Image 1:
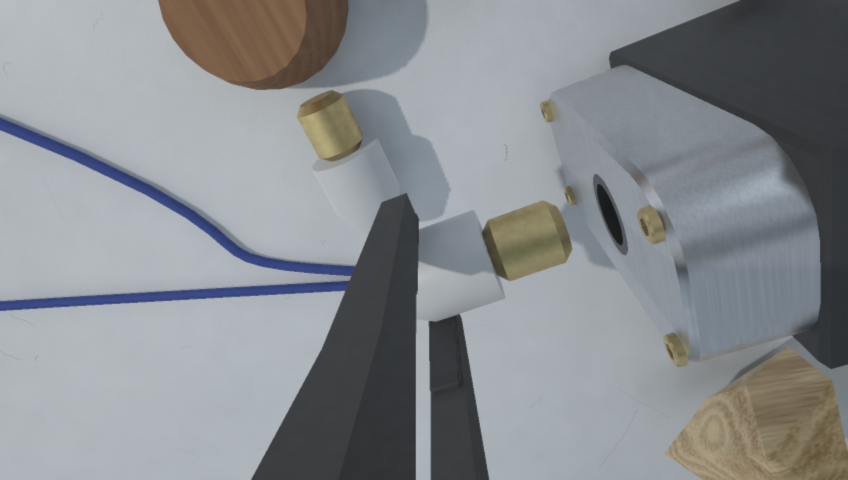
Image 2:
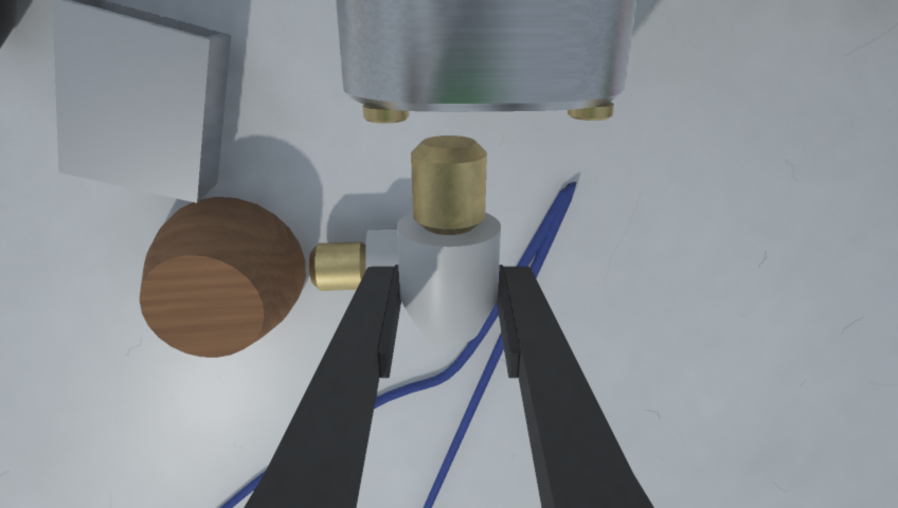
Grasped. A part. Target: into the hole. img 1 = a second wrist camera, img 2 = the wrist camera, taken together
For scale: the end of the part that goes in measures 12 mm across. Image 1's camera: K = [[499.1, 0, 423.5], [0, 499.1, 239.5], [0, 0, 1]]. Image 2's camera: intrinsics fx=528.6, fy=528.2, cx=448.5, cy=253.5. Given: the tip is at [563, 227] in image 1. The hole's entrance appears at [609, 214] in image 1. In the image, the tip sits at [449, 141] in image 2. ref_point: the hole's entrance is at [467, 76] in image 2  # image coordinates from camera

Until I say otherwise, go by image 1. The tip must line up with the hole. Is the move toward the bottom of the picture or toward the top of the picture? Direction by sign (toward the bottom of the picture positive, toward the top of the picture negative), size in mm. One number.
0.4
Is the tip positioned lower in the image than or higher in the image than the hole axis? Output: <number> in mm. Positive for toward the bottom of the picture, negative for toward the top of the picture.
-0.4
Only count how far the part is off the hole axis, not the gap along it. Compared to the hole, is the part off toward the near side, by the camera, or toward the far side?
Toward the near side, 5.2 mm.
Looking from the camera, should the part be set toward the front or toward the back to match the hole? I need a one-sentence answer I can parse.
It should be set toward the back.
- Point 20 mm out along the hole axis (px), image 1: [507, 250]
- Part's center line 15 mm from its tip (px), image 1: [484, 255]
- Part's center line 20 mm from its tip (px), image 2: [449, 257]
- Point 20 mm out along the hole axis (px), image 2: [465, 198]
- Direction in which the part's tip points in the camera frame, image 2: [0.00, -0.90, -0.43]
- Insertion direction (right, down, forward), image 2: [0.00, -0.90, -0.43]
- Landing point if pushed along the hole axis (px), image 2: [449, 80]
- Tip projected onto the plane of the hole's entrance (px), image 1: [614, 210]
